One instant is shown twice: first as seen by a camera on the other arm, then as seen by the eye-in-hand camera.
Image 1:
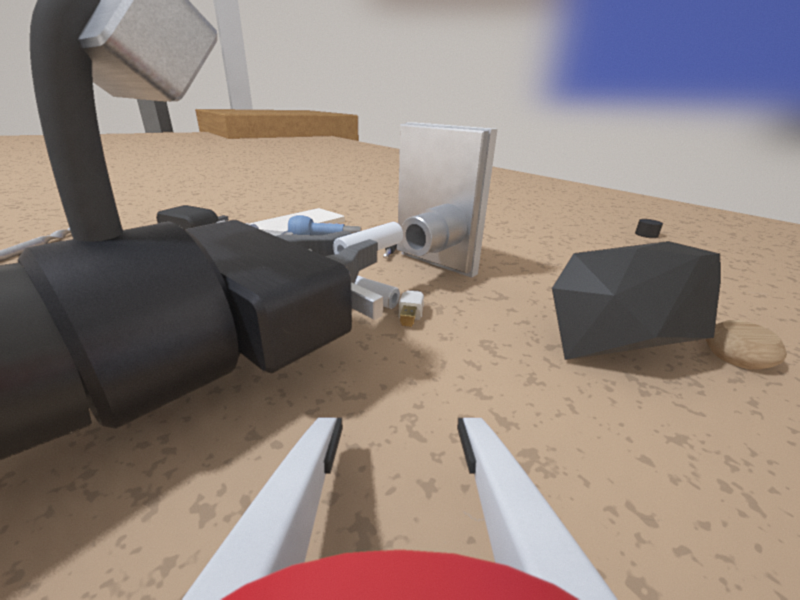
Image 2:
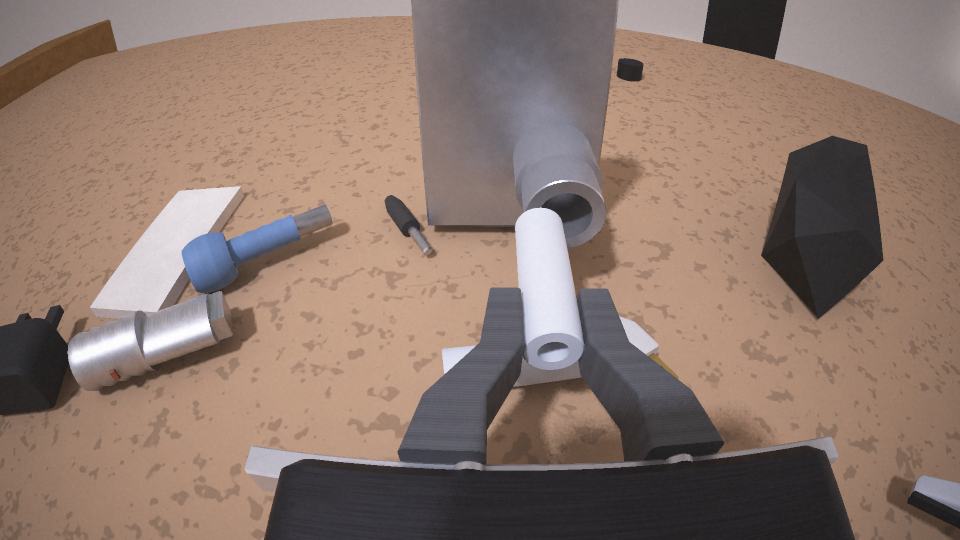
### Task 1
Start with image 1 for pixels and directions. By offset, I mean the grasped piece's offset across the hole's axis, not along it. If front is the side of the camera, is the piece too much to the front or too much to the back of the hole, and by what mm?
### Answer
Too much to the back, 7.0 mm.
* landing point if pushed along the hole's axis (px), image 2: [536, 208]
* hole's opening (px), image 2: [565, 216]
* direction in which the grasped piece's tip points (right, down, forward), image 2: [0.02, -0.66, 0.75]
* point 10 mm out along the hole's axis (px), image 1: [405, 240]
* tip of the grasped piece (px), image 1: [394, 232]
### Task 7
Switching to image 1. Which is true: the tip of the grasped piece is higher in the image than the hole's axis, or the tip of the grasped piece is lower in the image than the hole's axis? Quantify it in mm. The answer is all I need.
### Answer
6.8 mm higher
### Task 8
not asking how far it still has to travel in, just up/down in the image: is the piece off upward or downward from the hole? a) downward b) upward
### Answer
b
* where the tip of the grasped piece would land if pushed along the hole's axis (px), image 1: [404, 229]
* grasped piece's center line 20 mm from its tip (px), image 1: [373, 240]
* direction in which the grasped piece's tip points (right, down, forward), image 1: [0.65, -0.34, 0.68]
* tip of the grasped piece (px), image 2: [538, 227]
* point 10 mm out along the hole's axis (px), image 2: [569, 236]
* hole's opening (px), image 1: [415, 237]
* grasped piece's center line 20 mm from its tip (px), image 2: [544, 273]
